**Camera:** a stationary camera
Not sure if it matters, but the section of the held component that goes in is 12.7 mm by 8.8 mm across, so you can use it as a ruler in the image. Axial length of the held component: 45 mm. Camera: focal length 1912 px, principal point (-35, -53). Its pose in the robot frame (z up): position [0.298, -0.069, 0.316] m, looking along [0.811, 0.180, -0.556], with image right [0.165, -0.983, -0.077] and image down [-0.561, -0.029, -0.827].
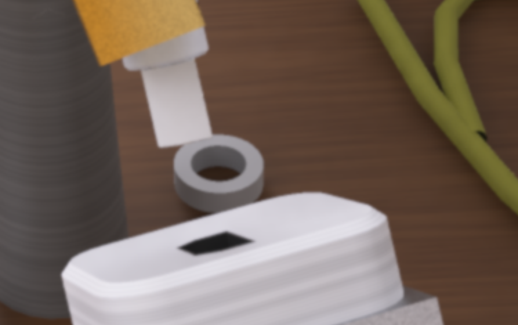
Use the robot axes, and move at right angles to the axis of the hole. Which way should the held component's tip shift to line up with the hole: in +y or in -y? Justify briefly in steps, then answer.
Move right ≈ 0.6 mm, along [0.21, -0.96, 0.16]
Move away from the camera ≈ -2.1 mm, along [0.85, 0.10, -0.52]
y: 0.6 × -0.96 + -2.1 × 0.1 = -0.8 mm
Final answer: -y

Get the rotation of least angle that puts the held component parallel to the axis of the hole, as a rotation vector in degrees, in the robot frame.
[0, 0, 0]

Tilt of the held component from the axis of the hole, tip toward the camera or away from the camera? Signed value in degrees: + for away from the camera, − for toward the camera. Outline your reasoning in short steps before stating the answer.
If it were straight, the held component would be seen about 81° from end-on
It's seen about 81° from end-on
Its tail end leans 81 - 81 = 0°
Final answer: 0

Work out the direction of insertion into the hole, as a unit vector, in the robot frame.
[-0.49, -0.25, -0.84]

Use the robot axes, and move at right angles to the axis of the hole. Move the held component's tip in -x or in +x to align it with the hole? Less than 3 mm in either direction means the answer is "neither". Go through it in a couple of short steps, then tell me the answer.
Move right ≈ 0.6 mm, along [0.21, -0.96, 0.16]
Move away from the camera ≈ -2.1 mm, along [0.85, 0.10, -0.52]
x: 0.6 × 0.21 + -2.1 × 0.85 = -1.7 mm
Final answer: neither

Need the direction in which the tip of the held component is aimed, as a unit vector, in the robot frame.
[-0.49, -0.25, -0.84]

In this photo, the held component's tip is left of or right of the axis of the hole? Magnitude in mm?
left, 0.6 mm

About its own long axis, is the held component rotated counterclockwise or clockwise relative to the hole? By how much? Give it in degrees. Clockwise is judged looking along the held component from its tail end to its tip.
clockwise, 18°

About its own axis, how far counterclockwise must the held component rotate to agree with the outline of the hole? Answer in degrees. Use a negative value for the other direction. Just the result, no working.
+18

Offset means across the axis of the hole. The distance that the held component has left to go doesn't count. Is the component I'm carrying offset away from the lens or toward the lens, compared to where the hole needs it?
It's offset away from the lens.
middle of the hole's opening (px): (213, 244)
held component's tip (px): (185, 138)
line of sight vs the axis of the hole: 78°
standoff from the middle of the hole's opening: 17.6 mm
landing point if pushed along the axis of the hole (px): (209, 242)
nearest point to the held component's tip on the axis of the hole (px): (189, 139)
